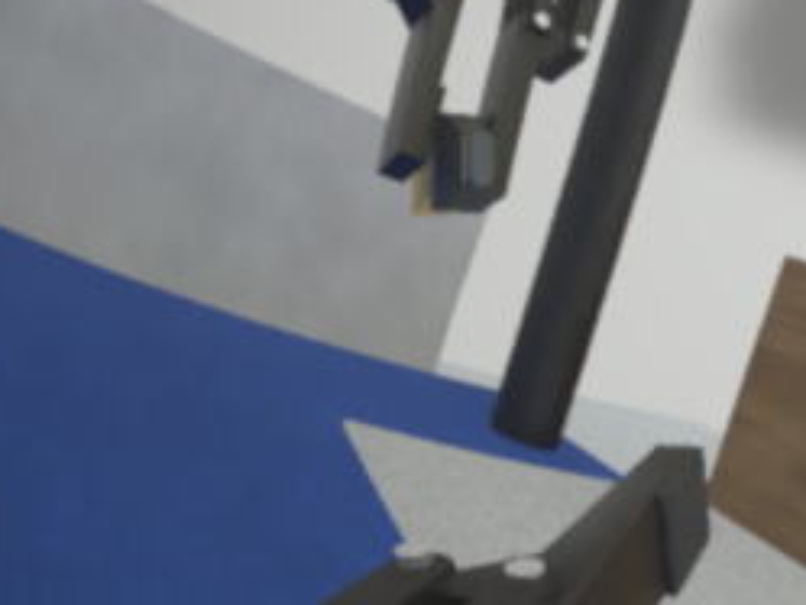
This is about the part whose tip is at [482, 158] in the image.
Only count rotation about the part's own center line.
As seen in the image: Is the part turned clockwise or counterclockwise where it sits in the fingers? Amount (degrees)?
counterclockwise, 18°
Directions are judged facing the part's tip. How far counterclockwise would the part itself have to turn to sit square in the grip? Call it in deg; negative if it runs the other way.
-18
